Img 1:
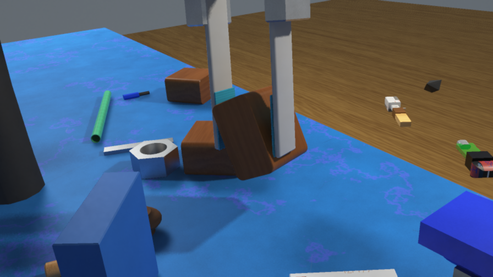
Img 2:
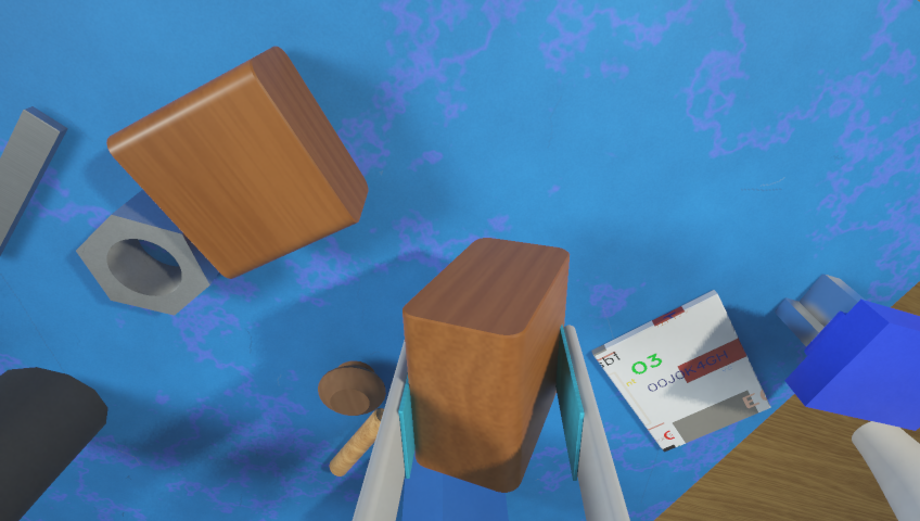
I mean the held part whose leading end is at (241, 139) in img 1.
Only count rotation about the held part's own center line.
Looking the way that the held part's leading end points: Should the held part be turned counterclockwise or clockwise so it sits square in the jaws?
Counterclockwise
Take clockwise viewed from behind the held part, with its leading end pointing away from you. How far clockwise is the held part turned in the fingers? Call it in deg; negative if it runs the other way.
21
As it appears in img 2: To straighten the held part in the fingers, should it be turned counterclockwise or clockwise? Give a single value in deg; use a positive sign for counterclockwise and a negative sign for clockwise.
21
